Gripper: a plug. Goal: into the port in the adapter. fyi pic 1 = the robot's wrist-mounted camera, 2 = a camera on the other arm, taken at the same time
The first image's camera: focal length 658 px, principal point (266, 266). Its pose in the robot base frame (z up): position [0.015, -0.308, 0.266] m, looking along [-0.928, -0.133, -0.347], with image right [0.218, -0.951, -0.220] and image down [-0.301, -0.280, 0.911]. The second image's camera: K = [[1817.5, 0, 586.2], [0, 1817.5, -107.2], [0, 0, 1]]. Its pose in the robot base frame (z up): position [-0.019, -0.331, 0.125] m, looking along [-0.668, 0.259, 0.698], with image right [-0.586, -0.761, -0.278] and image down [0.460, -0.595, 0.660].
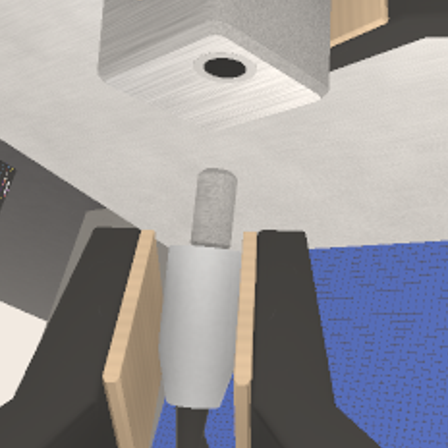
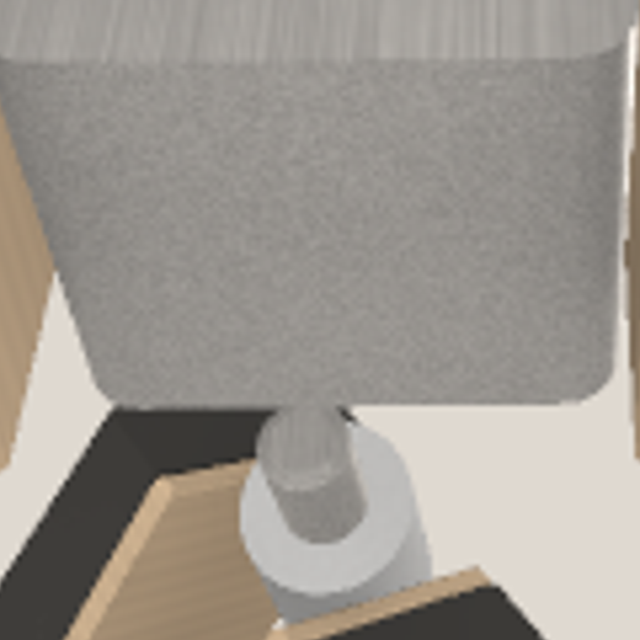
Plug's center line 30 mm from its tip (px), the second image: (361, 596)

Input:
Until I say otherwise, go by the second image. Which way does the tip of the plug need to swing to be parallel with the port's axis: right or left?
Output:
Right
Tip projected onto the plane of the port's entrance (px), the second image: (275, 297)
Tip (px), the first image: (218, 171)
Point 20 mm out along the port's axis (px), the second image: (313, 477)
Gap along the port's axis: 15.3 mm
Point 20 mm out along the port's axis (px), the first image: (217, 204)
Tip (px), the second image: (301, 440)

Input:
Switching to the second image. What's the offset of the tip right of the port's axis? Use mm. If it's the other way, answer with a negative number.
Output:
-0.2
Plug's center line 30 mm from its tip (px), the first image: (194, 391)
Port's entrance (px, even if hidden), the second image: (279, 297)

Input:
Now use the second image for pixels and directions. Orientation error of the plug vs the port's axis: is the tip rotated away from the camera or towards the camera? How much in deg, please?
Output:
Towards, 6°

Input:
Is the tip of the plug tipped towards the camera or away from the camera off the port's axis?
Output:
Towards
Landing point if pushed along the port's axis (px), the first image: (223, 67)
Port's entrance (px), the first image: (225, 68)

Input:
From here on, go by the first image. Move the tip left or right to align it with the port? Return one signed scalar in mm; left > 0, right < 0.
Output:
-0.2
